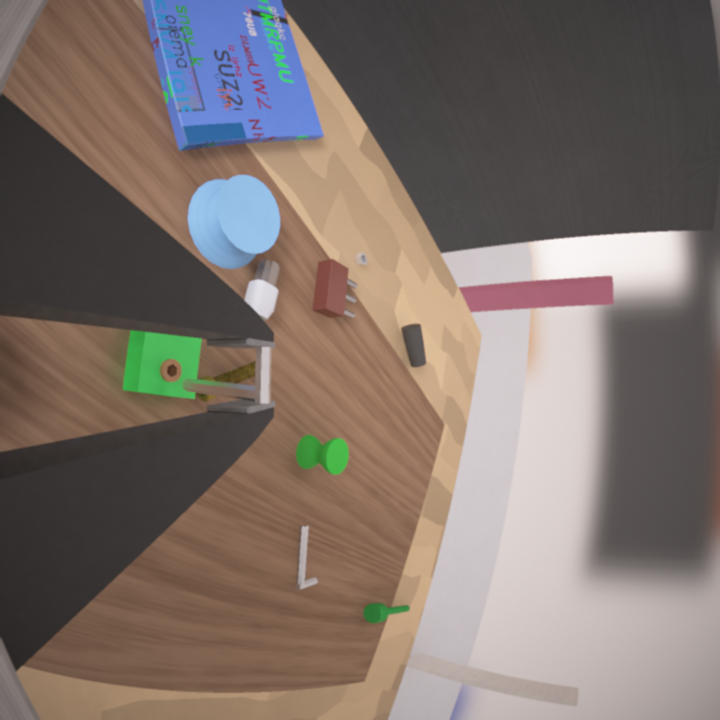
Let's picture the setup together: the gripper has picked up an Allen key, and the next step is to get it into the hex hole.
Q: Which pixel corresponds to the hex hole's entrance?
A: (172, 370)

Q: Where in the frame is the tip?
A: (186, 384)

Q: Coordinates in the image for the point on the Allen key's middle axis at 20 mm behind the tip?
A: (215, 388)

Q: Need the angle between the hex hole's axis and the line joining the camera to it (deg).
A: 29°

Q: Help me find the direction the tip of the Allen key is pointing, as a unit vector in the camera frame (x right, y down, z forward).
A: [-0.85, -0.04, 0.52]

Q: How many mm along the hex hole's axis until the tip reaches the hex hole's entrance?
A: 10.7 mm

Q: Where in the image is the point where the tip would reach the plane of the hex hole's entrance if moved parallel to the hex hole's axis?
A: (174, 384)

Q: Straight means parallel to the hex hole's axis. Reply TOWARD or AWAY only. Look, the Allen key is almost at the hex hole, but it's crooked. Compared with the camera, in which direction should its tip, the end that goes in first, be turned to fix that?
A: AWAY

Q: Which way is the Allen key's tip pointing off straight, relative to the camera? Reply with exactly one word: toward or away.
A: toward

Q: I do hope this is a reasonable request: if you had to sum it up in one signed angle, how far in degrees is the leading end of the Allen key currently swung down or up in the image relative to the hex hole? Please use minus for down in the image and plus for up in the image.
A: +3°

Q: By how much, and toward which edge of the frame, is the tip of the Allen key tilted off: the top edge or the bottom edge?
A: 3° toward the top edge

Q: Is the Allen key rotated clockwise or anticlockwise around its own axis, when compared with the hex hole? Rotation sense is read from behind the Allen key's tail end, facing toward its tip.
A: anticlockwise

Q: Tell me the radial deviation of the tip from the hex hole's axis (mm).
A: 6.1 mm
